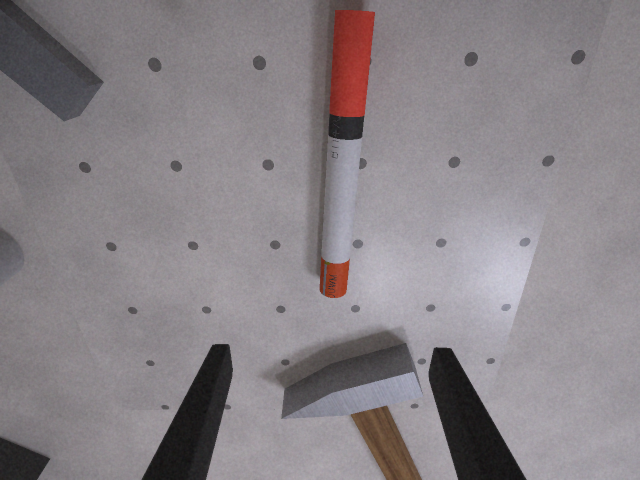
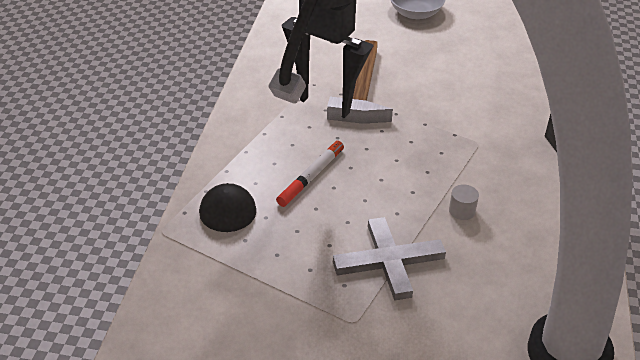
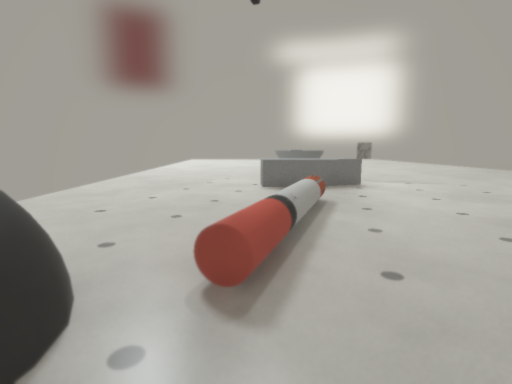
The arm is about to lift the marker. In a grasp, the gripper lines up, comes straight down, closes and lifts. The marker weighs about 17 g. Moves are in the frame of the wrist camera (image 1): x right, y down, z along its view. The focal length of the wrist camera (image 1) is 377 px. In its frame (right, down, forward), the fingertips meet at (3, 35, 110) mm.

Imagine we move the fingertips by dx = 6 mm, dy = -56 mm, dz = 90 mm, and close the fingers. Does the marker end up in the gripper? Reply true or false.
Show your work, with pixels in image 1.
Open fingertips: (282, 199) and (392, 201)
Their height above the table: 3 mm
Way in: clear.
The fingers overlap it by 13 mm from their tips.
Width at the pads: 15 mm
Once gripped, the pads press on it head-on.
Weight: about 17 g
Center of mass: (342, 175), 16 mm horizontally from the middle of where it's gripped
The pads can hold that.
Answer: true
